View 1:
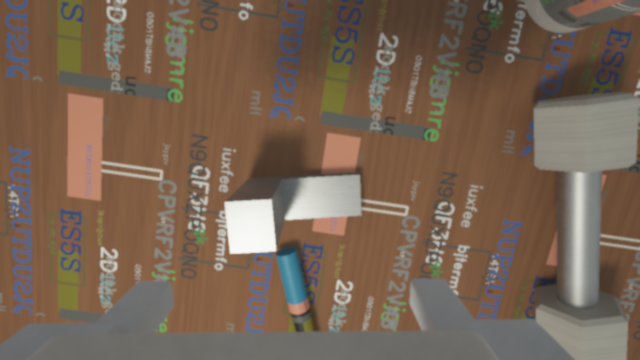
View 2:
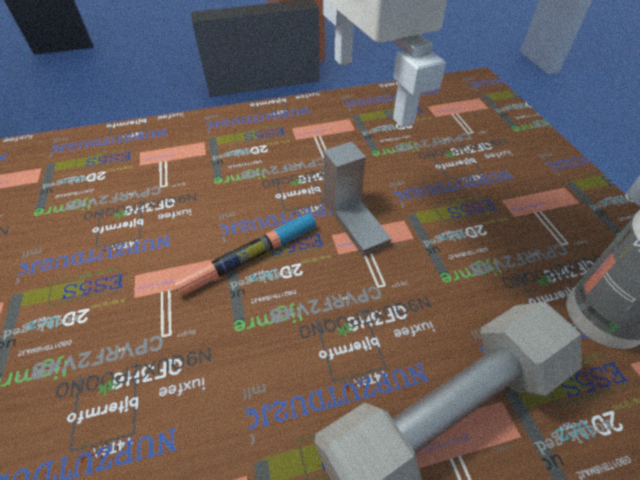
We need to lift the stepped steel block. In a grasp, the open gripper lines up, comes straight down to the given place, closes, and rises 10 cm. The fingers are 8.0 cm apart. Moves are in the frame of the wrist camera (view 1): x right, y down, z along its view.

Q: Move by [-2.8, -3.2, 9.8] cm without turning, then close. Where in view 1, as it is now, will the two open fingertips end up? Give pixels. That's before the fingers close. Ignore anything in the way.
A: [195, 189] and [323, 188]

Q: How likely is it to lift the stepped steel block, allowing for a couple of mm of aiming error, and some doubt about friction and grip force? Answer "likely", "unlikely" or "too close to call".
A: likely

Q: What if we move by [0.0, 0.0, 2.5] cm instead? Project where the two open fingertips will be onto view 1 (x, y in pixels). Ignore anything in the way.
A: [200, 272] and [393, 270]

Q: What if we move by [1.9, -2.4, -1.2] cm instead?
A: [219, 225] and [479, 223]

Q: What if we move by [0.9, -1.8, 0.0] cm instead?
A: [202, 239] and [436, 237]

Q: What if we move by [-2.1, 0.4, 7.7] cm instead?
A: [195, 255] and [337, 254]
